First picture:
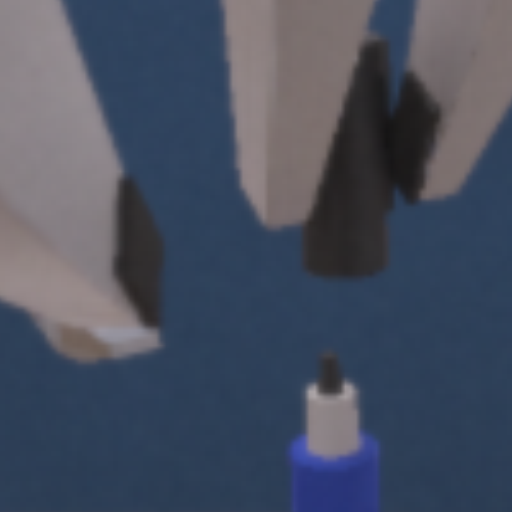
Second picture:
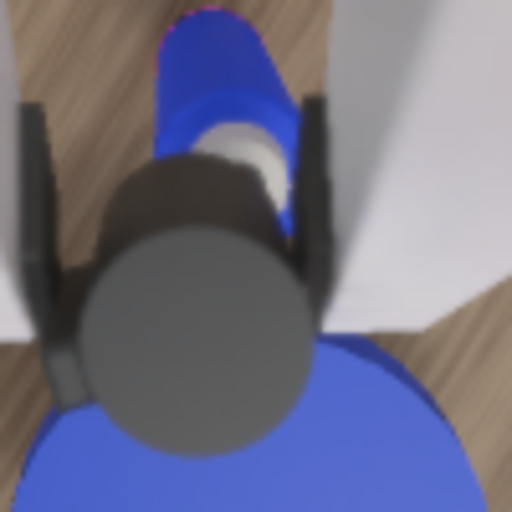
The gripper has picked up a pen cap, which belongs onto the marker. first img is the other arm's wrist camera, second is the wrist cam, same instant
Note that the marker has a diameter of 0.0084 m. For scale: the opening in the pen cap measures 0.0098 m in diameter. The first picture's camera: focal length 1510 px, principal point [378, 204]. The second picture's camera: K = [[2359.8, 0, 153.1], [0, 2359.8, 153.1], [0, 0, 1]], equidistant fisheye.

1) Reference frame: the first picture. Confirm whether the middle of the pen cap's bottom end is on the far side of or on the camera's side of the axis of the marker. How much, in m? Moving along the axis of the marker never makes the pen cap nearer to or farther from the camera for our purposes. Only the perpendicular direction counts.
far side, 0.0028 m
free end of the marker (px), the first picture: [329, 354]
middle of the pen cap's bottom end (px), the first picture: [346, 265]
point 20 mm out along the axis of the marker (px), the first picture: [323, 231]
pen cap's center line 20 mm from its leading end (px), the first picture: [340, 139]
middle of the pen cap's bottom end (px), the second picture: [191, 243]
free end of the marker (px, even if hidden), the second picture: [242, 198]
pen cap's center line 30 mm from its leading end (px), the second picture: [196, 326]
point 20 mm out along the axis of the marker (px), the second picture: [252, 240]
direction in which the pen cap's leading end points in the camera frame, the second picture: [0.01, -0.12, 0.99]
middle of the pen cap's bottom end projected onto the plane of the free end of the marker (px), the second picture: [189, 215]
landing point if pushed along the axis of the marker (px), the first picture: [349, 346]

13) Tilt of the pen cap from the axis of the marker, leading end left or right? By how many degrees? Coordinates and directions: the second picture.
0 deg
